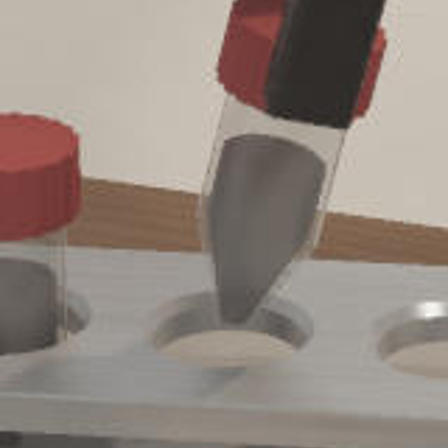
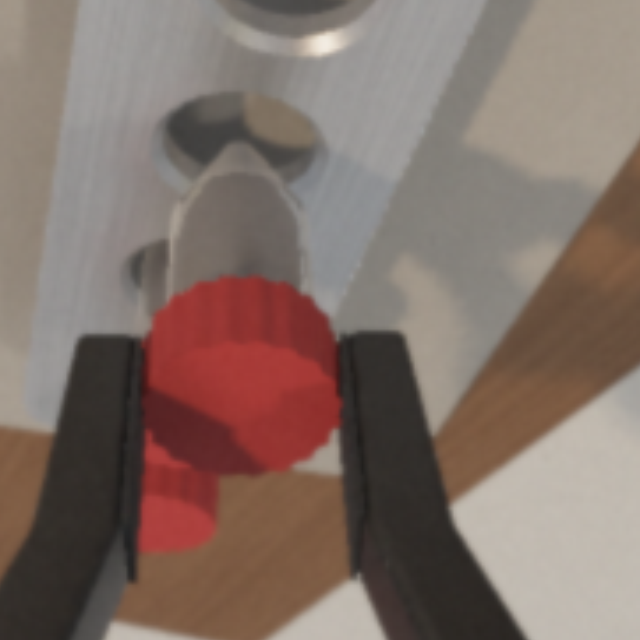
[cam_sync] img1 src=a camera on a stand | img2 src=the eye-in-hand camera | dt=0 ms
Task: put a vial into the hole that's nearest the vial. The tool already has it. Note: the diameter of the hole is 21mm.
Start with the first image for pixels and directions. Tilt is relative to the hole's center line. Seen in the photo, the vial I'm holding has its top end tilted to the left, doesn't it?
No
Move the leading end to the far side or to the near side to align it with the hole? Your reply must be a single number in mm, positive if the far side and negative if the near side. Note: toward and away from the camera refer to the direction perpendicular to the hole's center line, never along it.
0.0
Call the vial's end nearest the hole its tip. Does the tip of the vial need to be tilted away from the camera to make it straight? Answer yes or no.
no
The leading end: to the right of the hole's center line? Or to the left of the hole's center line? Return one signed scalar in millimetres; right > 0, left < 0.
+0.5
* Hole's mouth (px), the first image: [228, 327]
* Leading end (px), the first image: [232, 323]
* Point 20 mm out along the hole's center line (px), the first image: [229, 194]
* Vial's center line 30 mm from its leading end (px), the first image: [281, 131]
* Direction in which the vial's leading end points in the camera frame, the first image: [-0.26, 0.92, 0.31]
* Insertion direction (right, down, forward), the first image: [-0.04, 0.96, 0.29]
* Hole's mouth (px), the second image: [239, 153]
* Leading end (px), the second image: [238, 154]
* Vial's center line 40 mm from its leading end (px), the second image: [241, 368]
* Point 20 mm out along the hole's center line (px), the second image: [230, 272]
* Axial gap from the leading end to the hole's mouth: 0.6 mm
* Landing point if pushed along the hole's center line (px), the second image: [239, 151]
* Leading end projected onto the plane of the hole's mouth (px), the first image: [231, 327]
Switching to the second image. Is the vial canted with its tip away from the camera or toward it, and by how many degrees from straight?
Tip away from the camera, 12°
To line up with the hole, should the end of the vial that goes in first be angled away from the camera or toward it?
toward
